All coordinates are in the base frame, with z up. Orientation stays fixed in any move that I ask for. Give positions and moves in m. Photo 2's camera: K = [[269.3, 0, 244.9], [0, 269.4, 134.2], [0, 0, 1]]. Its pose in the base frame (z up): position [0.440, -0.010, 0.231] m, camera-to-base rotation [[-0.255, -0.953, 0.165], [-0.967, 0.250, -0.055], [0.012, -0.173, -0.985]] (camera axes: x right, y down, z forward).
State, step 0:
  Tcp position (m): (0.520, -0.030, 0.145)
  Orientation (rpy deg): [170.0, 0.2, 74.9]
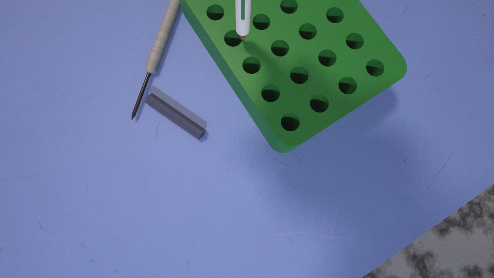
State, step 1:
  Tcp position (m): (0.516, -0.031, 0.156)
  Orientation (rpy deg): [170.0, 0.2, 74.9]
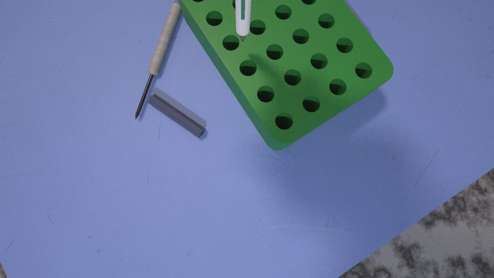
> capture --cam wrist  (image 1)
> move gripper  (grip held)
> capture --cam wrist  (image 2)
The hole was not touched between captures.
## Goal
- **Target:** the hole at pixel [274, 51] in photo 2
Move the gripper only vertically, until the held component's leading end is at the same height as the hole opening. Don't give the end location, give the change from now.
(0.000, 0.000, -0.011)
